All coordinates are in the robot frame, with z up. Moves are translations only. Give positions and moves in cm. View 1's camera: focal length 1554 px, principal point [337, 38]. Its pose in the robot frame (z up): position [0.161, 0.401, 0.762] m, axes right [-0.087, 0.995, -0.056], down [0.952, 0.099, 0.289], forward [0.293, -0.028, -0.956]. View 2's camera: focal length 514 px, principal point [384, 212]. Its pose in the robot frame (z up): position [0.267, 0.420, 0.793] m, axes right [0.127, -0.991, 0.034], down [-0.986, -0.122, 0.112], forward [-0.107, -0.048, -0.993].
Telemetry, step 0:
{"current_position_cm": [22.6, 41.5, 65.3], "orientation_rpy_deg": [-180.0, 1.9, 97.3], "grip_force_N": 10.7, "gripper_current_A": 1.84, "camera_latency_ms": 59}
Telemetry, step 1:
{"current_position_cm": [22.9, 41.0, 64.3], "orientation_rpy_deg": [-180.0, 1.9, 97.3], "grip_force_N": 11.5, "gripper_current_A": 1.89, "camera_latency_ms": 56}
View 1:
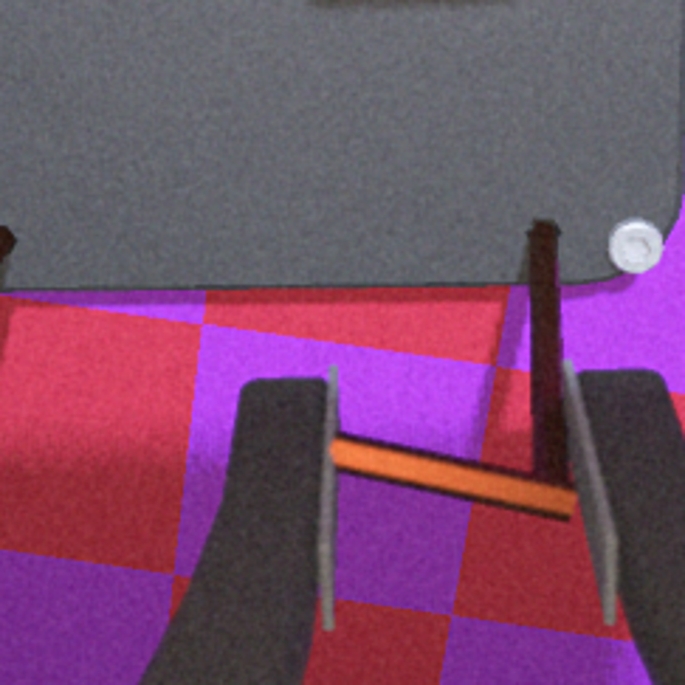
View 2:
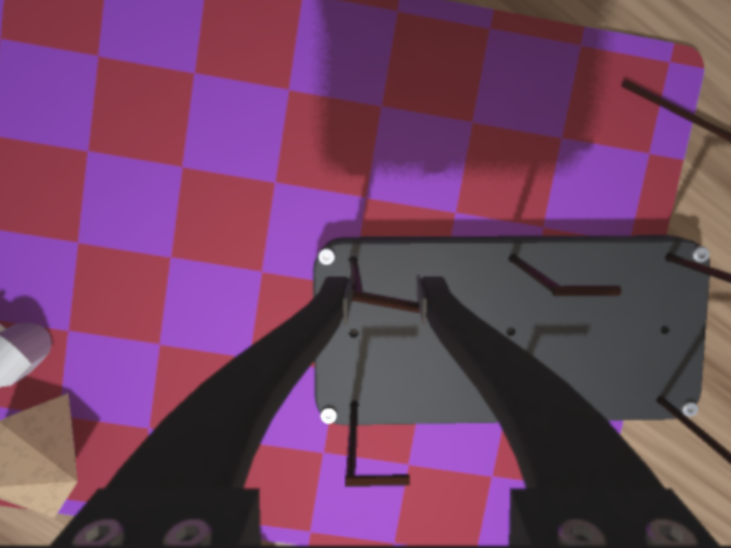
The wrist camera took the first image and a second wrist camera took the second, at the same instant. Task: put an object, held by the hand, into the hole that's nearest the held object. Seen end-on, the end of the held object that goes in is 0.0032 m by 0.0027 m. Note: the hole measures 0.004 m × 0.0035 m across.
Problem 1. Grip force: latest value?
11.5 N
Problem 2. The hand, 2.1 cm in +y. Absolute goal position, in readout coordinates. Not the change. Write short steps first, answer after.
Now at [22.9, 41.0, 64.3]
Move by [0.0, 2.1, 0.0]
x: 22.9 + 0.0 = 22.9
y: 41.0 + 2.1 = 43.1
z: 64.3 + 0.0 = 64.3
Final answer: [22.9, 43.1, 64.3]
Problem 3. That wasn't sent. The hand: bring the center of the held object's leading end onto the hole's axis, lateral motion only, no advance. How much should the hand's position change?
[0.0, 0.0, 0.0]
